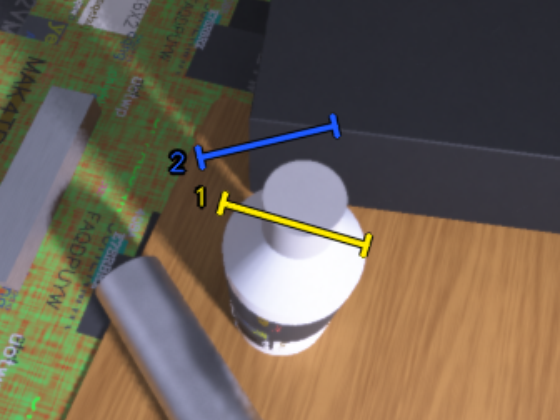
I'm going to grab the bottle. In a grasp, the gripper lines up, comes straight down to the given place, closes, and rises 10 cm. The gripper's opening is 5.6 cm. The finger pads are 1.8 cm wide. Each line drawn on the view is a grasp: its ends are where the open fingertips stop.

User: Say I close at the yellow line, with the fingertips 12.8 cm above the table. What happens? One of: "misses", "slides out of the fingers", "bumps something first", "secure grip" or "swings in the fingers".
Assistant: secure grip
